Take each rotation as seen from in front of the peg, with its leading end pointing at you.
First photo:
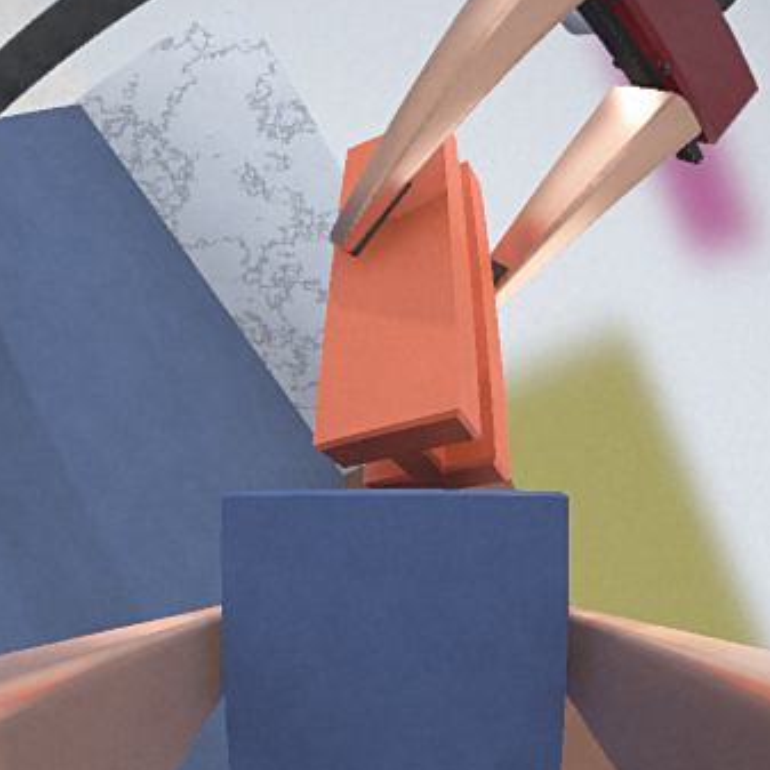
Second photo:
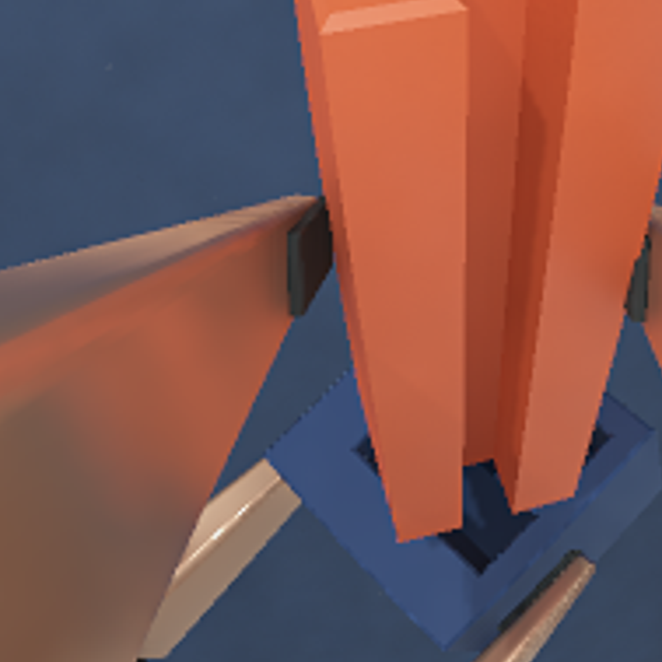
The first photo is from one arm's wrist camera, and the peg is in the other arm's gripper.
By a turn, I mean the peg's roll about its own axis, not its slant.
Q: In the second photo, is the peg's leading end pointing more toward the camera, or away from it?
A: Away
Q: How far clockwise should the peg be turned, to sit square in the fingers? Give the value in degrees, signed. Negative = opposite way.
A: -16.8
